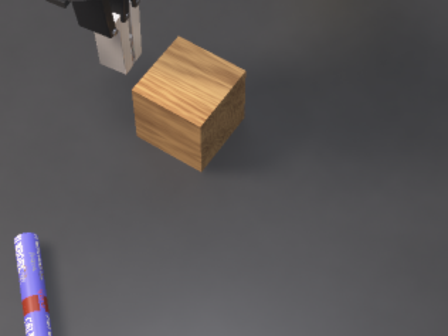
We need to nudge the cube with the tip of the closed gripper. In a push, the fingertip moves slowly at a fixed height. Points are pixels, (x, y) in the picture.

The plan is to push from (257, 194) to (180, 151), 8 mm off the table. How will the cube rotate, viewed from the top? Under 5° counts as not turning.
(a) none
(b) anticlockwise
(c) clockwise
c
